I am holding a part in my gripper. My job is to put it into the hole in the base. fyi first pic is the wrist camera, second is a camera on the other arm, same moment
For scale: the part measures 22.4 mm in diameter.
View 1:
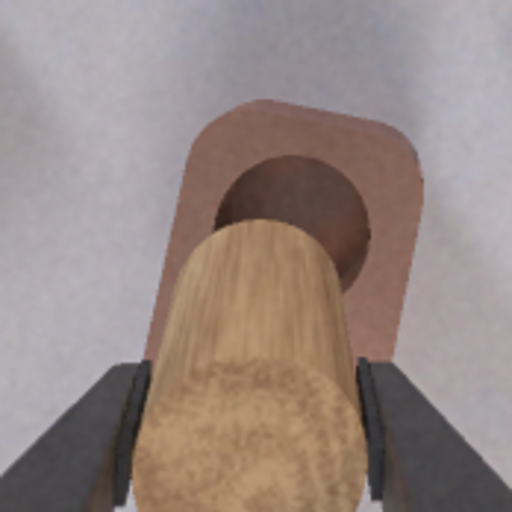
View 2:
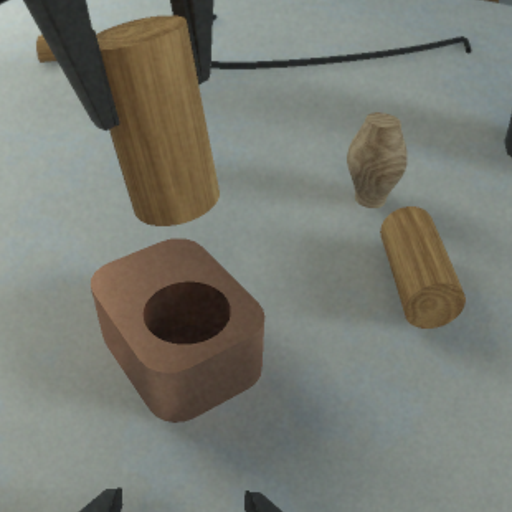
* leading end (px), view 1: (257, 302)
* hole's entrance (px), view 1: (291, 234)
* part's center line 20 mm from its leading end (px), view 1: (255, 363)
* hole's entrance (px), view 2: (186, 311)
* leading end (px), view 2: (176, 199)
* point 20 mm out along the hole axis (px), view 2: (182, 259)
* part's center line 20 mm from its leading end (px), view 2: (158, 130)
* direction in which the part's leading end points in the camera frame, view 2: [0.12, 0.73, 0.67]
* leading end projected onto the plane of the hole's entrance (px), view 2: (184, 306)
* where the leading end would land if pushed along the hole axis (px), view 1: (285, 247)

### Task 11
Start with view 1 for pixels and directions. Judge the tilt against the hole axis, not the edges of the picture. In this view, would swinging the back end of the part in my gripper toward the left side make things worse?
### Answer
No

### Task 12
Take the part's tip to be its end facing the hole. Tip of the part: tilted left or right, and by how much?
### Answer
Left by 6°

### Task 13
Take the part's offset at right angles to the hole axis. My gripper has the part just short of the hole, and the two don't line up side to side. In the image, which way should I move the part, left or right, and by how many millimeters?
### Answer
Right, 1.1 mm

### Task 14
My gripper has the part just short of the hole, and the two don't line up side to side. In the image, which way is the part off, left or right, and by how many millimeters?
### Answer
Left, 1.1 mm

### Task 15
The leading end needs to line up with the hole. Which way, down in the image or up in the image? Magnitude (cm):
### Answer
0.21 cm up

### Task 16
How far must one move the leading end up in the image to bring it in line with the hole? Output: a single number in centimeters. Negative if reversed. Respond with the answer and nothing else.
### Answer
0.21

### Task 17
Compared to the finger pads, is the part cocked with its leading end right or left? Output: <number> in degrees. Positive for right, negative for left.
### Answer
0

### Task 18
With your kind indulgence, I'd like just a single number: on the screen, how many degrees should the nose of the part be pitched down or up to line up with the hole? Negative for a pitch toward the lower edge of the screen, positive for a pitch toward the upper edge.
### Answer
-6°

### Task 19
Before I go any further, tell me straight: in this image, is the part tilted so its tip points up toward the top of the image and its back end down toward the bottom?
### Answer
Yes
